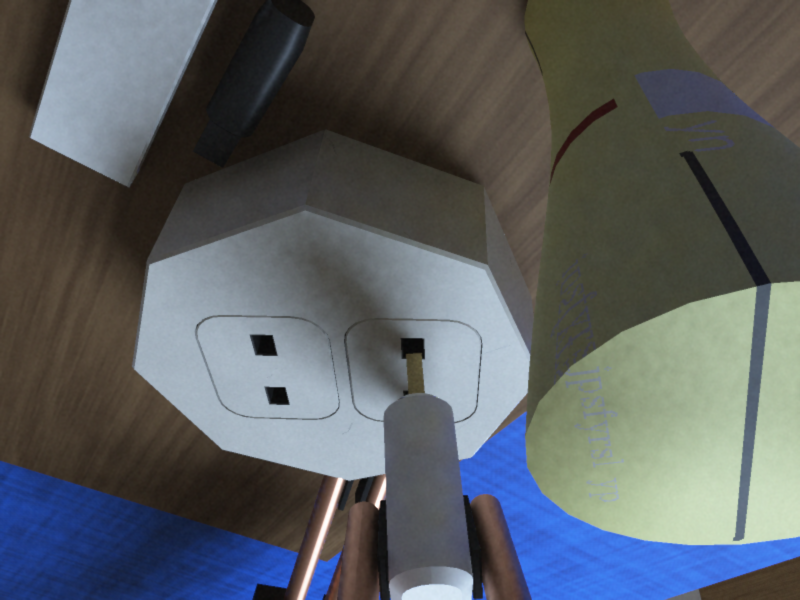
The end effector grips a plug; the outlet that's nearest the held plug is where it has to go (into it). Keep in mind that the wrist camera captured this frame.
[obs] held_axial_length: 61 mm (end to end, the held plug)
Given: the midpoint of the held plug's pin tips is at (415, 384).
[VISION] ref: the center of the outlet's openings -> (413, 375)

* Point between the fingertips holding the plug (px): (425, 518)
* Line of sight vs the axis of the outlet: 51 deg
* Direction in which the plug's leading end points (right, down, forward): [-0.04, -0.72, 0.69]
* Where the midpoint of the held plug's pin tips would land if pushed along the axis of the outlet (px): (415, 379)
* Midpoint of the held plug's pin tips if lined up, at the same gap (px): (413, 380)
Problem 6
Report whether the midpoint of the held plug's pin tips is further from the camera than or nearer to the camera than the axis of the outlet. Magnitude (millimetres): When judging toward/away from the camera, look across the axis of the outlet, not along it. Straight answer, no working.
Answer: Further, 1.7 mm
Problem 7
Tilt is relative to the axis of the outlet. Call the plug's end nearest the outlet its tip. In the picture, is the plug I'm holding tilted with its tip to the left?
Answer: Yes
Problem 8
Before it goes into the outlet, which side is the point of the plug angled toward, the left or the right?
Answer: It's angled toward the left.
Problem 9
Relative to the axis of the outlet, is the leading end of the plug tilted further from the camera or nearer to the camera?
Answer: Nearer
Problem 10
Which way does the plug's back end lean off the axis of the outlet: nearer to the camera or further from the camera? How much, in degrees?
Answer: Further, 2 deg
